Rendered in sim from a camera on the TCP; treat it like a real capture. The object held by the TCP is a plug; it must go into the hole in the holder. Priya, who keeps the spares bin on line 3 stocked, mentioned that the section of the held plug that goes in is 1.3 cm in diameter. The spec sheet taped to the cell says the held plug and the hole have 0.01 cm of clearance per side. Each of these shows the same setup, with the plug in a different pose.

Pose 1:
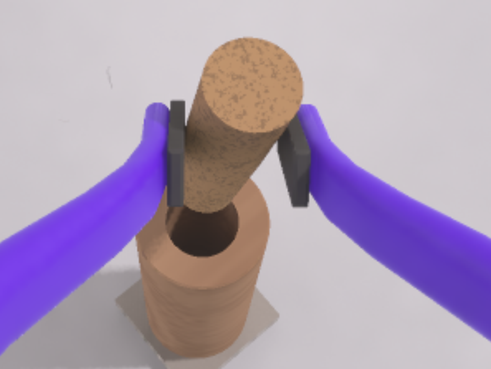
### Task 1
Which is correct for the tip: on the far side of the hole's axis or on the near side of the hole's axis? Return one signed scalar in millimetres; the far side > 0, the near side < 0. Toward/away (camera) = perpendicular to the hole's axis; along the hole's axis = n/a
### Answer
3.6
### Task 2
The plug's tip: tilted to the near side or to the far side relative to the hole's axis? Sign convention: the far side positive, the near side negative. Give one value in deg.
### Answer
1
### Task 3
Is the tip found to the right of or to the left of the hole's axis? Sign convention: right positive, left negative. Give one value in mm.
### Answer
0.1
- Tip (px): [205, 181]
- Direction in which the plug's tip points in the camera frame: [-0.15, 0.38, 0.91]

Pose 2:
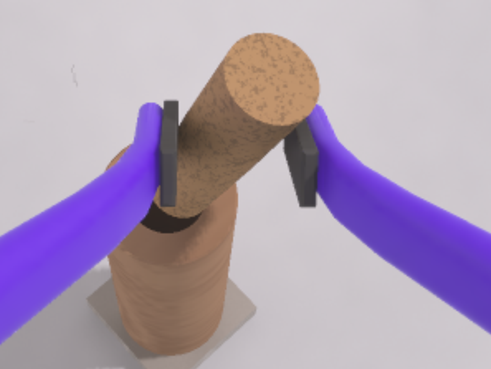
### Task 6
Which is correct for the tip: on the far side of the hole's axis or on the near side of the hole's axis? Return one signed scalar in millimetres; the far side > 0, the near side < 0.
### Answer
0.1
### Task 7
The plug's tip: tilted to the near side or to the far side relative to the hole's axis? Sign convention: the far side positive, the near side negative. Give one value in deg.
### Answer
1
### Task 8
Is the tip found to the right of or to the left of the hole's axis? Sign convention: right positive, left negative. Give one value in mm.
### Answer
2.2
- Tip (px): [180, 186]
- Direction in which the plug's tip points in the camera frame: [-0.31, 0.42, 0.85]

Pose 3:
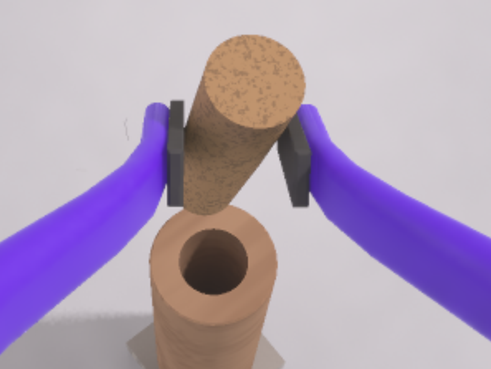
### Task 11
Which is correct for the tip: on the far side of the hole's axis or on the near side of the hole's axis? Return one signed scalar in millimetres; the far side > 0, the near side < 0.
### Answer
4.9
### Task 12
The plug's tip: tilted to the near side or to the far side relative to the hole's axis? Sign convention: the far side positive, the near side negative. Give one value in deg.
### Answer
3
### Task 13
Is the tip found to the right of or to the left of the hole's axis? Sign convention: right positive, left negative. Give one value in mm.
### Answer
-2.8
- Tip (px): [203, 184]
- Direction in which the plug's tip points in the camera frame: [-0.17, 0.40, 0.90]

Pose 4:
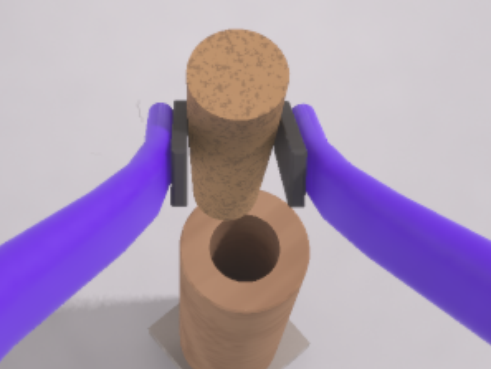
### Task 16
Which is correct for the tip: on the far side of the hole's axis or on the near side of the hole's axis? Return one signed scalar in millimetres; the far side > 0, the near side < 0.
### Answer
3.1
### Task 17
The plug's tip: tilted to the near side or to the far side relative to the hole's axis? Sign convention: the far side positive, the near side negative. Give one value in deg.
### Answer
0
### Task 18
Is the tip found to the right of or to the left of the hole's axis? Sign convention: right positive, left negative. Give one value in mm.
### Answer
-4.8
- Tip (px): [225, 189]
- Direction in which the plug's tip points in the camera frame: [-0.02, 0.45, 0.89]

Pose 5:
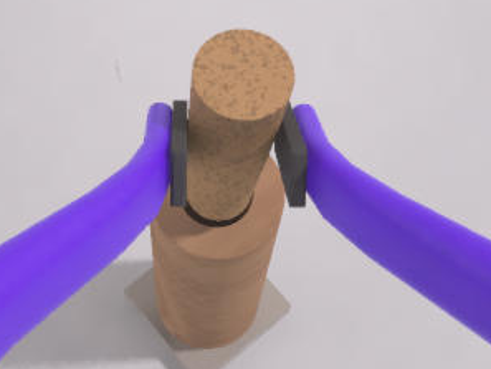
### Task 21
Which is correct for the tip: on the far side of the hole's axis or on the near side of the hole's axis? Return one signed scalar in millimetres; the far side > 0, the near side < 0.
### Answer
-2.2
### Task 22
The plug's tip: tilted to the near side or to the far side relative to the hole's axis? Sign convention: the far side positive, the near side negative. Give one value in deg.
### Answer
0
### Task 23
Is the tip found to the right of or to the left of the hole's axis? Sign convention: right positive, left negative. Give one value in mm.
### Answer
0.3
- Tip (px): [218, 189]
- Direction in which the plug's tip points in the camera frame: [-0.07, 0.45, 0.89]
